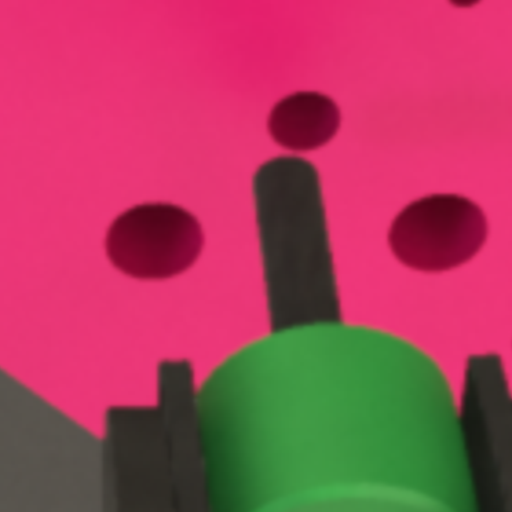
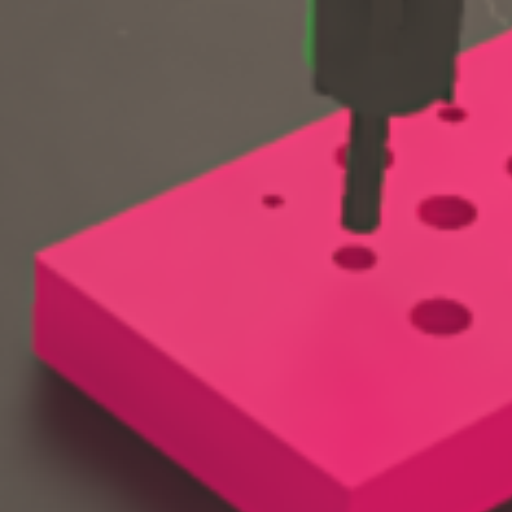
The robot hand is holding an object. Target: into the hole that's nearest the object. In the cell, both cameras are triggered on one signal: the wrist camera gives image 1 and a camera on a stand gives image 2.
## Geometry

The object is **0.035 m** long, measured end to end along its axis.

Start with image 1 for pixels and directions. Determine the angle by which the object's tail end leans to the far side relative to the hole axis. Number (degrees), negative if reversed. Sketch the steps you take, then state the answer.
Tip at (285, 181)
20 mm back along its center line: (317, 398)
If it were straight, that would be at (323, 388)
The difference has a component of 8.7 px to the far side
At about 12.83 px/mm, that's 8.7 / 12.83 = 0.7 mm
Its tail end leans asin(0.7 / 20) = 2° that way, so its tip points to the near side
Final answer: 2

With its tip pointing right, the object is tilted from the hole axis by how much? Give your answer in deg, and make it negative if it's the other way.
1
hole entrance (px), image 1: (304, 121)
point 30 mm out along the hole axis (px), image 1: (365, 429)
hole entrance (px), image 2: (355, 257)
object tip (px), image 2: (359, 222)
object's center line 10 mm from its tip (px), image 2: (367, 147)
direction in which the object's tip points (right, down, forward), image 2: [-0.08, 0.87, 0.48]
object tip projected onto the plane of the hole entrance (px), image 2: (357, 268)
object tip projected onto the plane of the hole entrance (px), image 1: (275, 126)
